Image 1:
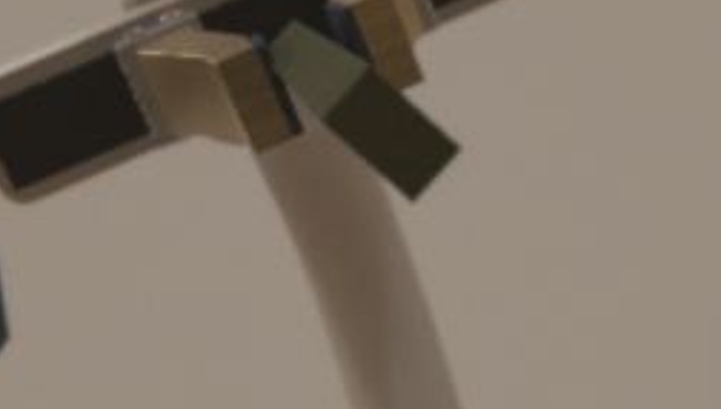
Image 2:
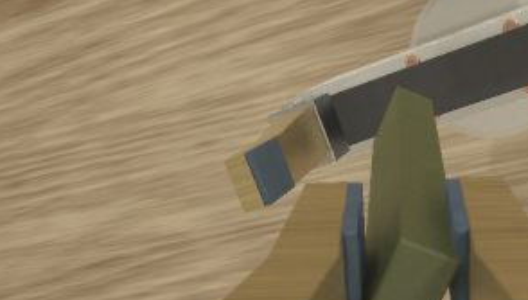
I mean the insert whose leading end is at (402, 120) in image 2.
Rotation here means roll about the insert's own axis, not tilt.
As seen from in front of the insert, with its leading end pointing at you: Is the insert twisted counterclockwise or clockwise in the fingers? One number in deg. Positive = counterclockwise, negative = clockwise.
+24.9
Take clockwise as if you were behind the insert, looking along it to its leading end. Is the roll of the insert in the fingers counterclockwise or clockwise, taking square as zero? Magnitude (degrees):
clockwise, 24.9°
